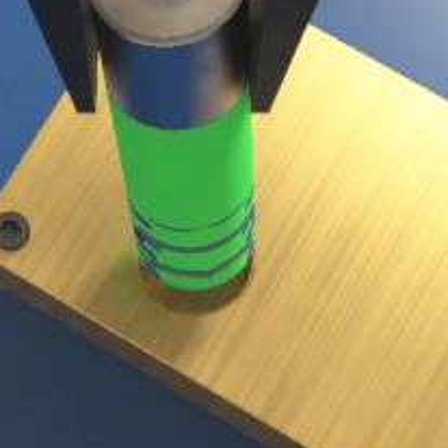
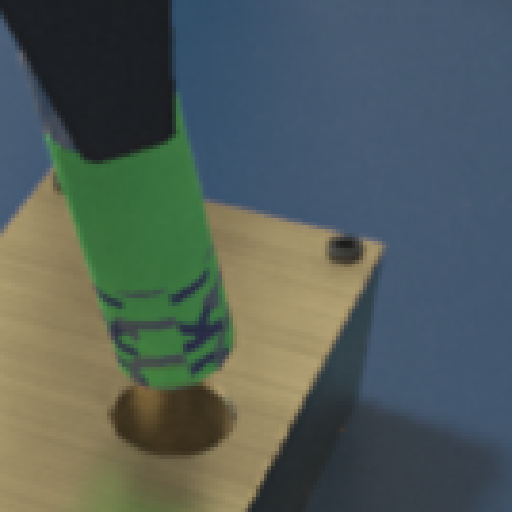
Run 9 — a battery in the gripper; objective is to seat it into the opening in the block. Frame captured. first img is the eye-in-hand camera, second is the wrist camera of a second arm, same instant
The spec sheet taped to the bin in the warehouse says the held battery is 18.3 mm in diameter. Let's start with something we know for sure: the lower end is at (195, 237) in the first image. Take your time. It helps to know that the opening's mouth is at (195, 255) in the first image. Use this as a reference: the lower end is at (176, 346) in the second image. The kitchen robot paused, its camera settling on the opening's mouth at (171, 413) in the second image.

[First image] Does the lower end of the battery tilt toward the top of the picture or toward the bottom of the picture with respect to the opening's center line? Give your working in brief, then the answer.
Lower end at (195, 237)
50 mm back along its center line: (175, 53)
If it were straight, that would be at (202, 151)
The difference has a component of 102.5 px toward the top of the picture
At about 7.97 px/mm, that's 102.5 / 7.97 = 12.9 mm
Its back end leans asin(12.9 / 50) = 15° that way, so its lower end points toward the bottom of the picture
Answer: Down

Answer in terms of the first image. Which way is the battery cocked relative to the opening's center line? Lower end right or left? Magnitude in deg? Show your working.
Lower end at (195, 237)
50 mm back along its center line: (175, 53)
If it were straight, that would be at (202, 151)
The difference has a component of 26.3 px left
At about 8.32 px/mm, that's 26.3 / 8.32 = 3.2 mm
Its back end leans asin(3.2 / 50) = 4° that way, so its lower end points right
Answer: Right, 4 degrees
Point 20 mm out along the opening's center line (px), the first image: (197, 230)
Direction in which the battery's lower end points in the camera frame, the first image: [0.06, 0.45, 0.89]
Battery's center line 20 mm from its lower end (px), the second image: (149, 251)
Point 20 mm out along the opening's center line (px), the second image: (178, 314)
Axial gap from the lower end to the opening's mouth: 13.8 mm
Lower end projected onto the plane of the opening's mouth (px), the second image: (171, 413)
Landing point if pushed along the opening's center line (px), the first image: (194, 255)
